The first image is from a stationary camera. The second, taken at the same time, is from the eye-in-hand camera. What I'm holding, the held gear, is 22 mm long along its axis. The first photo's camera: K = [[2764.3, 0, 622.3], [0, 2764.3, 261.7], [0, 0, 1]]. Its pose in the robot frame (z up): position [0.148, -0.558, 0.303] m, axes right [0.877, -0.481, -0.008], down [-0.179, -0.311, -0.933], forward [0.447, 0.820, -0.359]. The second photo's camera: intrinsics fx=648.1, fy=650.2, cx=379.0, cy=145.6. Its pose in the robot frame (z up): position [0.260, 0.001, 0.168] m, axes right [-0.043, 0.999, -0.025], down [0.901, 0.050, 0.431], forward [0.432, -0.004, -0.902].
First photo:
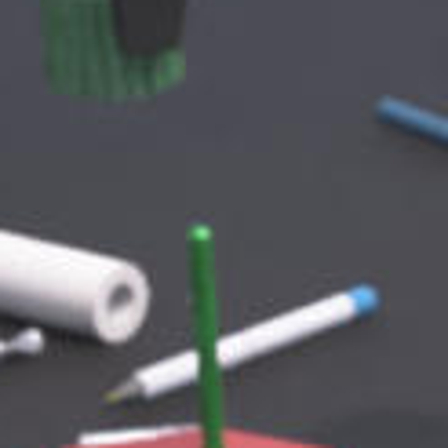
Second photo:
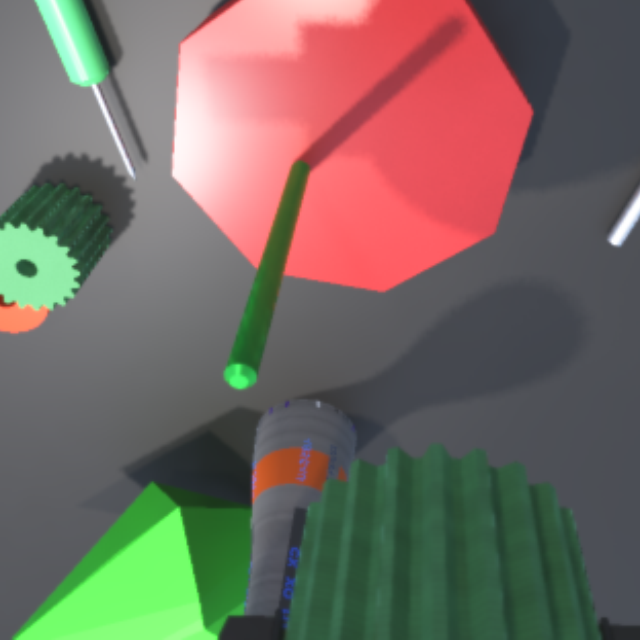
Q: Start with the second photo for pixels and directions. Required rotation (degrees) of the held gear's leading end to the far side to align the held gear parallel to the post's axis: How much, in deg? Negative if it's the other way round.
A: -1
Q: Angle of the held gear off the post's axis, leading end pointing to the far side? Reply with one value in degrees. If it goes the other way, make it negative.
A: 1
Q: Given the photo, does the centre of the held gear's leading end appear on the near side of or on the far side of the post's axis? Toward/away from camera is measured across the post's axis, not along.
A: near side
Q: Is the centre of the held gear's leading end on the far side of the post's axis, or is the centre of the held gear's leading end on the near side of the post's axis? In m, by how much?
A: 0.0091 m to the near side
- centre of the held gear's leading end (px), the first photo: [116, 76]
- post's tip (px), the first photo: [198, 228]
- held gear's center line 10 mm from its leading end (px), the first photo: [112, 33]
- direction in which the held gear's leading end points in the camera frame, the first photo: [0.01, 0.92, 0.40]
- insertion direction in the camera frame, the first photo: [0.01, 0.93, 0.36]
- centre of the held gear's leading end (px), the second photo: [439, 542]
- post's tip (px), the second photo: [238, 381]
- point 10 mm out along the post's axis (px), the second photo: [222, 436]
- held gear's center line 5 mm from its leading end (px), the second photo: [440, 590]
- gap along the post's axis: 0.0279 m
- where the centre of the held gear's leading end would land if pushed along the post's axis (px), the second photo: [428, 357]
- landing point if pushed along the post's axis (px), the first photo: [125, 195]
